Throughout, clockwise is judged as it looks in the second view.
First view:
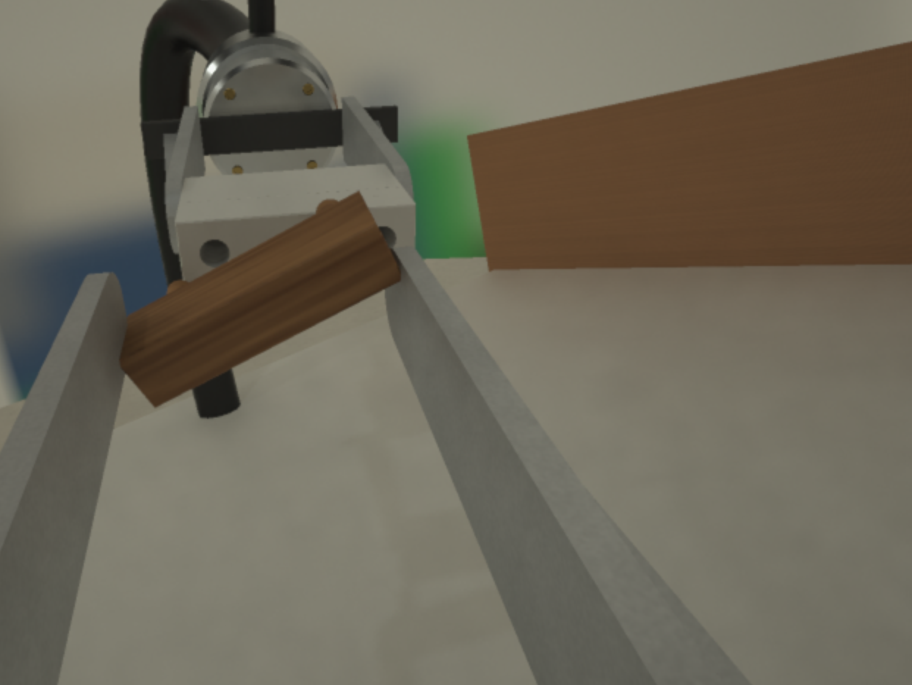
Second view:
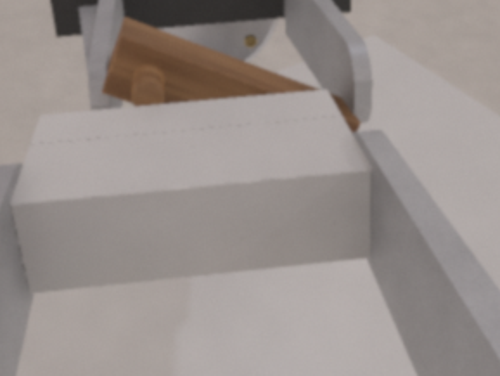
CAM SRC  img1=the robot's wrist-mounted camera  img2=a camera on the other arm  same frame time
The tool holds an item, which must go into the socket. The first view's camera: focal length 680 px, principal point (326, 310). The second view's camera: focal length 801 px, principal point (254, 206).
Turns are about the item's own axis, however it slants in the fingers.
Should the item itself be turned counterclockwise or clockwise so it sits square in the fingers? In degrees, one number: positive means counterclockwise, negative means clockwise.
25

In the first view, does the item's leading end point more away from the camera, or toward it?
Away

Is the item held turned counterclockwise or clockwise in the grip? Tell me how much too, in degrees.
Clockwise, 25°
